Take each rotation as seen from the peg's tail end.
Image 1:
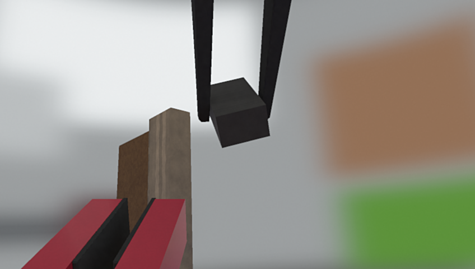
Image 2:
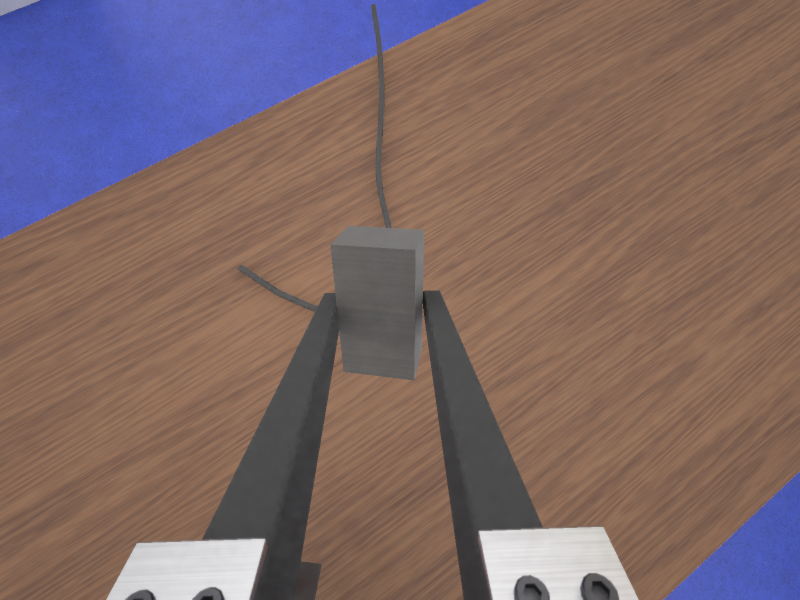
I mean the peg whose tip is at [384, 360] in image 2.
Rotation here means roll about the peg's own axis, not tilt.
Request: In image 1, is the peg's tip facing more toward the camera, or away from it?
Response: toward
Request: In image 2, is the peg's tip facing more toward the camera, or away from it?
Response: away
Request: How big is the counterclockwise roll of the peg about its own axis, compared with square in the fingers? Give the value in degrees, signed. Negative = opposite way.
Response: -12.8
